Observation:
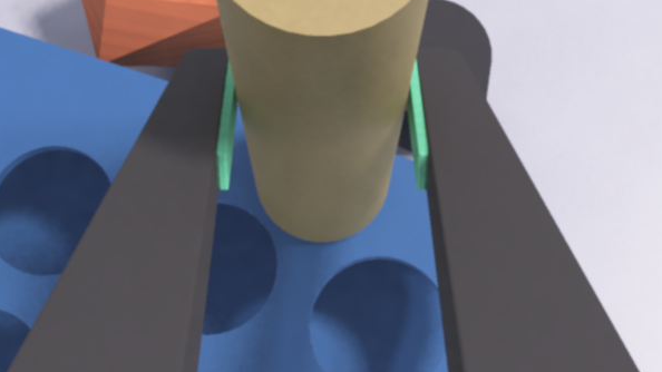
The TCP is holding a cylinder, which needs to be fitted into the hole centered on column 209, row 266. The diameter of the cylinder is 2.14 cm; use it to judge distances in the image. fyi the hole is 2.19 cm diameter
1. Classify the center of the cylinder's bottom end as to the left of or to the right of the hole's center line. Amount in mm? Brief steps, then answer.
Tip at (322, 176), hole at (209, 266)
Gap along the axis ≈ 2.0 mm
Pushed straight in, it lands at (323, 179)
Its miss has a component of 113.5 px to the right
Scale that way ≈ 6.18 px/mm
Offset = 113.5 / 6.18 = 18.4 mm
Final answer: right, 18.4 mm
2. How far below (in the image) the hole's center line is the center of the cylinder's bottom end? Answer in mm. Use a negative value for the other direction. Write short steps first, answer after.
Tip at (322, 176), hole at (209, 266)
Gap along the axis ≈ 2.0 mm
Pushed straight in, it lands at (323, 179)
Its miss has a component of 83.5 px toward the top of the picture
Scale that way ≈ 6.09 px/mm
Offset = 83.5 / 6.09 = 13.7 mm
Final answer: -13.7
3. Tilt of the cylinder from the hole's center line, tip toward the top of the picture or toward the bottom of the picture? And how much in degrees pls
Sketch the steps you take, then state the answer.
Tip at (322, 176)
50 mm back along its center line: (322, 73)
If it were straight, that would be at (287, 69)
The difference has a component of 4.1 px toward the bottom of the picture
At about 7.76 px/mm, that's 4.1 / 7.76 = 0.5 mm
Its upper end leans asin(0.5 / 50) = 1° that way, so its tip points toward the top of the picture
Final answer: up, 1°
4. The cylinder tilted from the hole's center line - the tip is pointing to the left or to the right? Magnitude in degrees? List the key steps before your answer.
Tip at (322, 176)
50 mm back along its center line: (322, 73)
If it were straight, that would be at (287, 69)
The difference has a component of 34.7 px to the right
At about 8.23 px/mm, that's 34.7 / 8.23 = 4.2 mm
Its upper end leans asin(4.2 / 50) = 5° that way, so its tip points to the left
Final answer: left, 5°
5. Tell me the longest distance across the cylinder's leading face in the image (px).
133 px
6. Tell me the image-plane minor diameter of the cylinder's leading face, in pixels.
128 px
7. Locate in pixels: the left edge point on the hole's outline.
(141, 267)
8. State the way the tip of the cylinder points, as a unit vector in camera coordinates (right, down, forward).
[0.02, 0.31, 0.95]
